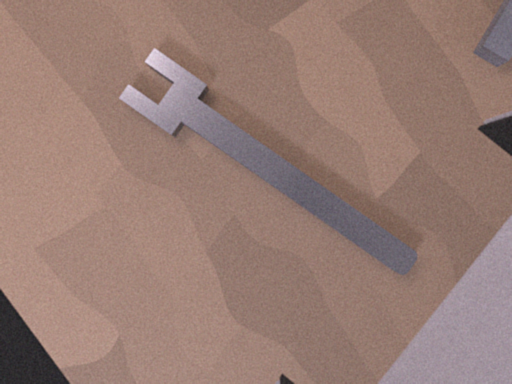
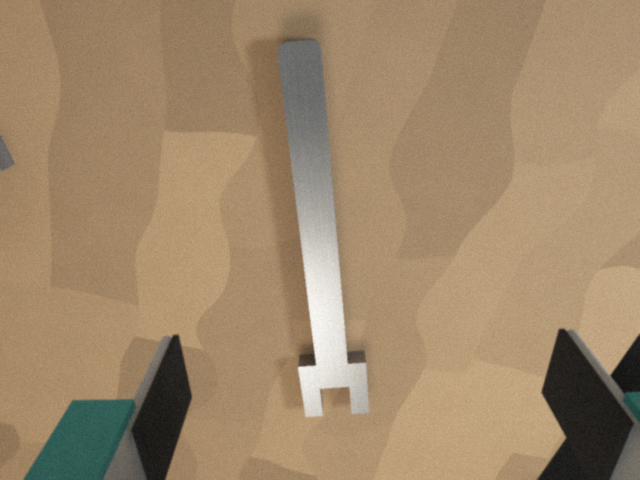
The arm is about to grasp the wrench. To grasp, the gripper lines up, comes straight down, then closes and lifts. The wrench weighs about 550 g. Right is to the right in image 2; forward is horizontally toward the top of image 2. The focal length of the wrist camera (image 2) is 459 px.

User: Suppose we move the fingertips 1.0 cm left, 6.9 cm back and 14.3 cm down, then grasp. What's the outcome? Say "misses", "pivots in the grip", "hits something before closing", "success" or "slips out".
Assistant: success
